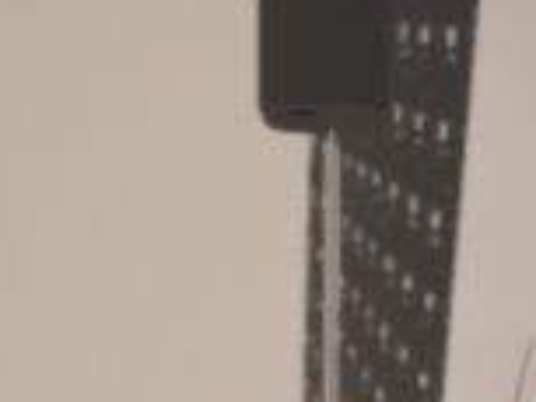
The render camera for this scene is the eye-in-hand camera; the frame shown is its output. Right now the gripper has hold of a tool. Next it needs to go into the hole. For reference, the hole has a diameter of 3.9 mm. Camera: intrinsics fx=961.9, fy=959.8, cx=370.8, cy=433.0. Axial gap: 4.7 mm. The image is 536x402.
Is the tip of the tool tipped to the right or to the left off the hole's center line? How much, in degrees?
0.2 degrees left
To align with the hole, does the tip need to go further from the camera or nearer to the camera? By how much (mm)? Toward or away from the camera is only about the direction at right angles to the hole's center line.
Can't tell exactly from this view: somewhere between 13 mm further and 24 mm further. A closer look or another angle would help.
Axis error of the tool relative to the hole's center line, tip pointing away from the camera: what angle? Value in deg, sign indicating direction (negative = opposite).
0.0
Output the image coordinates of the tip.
(331, 129)
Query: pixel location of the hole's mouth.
(300, 113)
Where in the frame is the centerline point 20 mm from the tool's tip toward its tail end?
(331, 295)
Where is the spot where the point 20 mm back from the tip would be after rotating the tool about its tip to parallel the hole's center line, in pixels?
(330, 295)
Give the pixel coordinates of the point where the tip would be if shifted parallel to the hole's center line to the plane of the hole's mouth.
(332, 88)
